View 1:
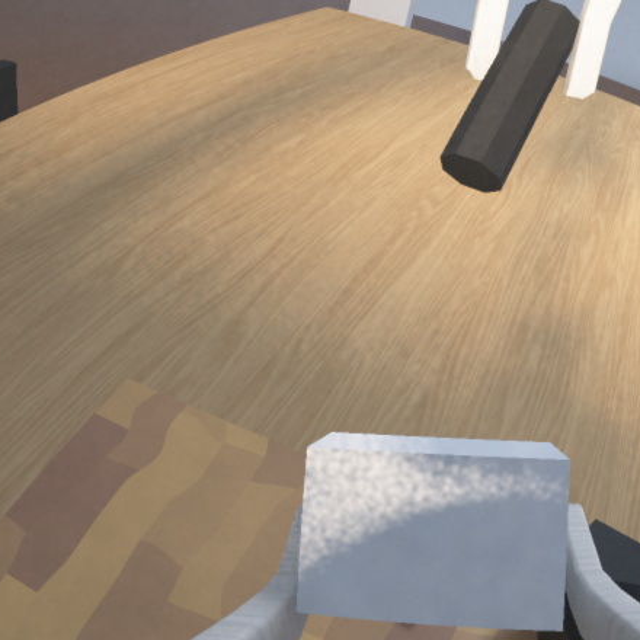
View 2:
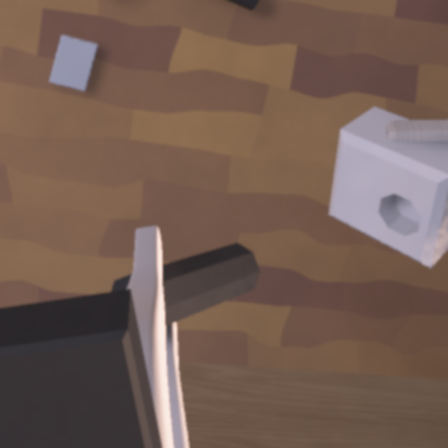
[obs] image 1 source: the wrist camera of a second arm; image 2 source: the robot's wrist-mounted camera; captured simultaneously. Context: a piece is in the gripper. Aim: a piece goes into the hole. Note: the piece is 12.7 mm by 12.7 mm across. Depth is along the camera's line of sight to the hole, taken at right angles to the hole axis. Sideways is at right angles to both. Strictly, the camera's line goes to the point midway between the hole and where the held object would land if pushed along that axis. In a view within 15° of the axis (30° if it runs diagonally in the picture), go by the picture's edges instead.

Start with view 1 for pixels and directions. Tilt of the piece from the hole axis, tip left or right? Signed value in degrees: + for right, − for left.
-21.4
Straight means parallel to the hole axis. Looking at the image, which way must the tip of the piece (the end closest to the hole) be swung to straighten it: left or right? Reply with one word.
right
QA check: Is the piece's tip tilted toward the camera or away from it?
The tip is tilted 4.4° away from the camera.
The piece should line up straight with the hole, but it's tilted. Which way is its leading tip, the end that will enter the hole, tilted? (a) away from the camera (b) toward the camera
a
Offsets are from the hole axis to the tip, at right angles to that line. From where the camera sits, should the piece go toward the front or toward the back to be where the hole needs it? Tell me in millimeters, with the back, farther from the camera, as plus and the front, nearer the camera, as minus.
-18 mm
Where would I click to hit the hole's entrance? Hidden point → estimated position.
(431, 446)
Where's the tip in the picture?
(470, 173)
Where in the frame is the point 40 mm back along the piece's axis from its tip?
(546, 31)
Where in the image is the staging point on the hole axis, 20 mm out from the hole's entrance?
(440, 315)
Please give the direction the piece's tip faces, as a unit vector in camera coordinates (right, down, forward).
[-0.42, 0.90, -0.13]
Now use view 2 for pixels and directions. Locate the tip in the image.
(238, 268)
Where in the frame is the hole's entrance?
(399, 214)
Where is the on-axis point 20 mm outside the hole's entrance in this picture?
(366, 245)
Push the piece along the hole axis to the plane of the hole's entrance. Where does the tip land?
(346, 183)
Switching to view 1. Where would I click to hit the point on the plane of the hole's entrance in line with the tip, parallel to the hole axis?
(453, 461)
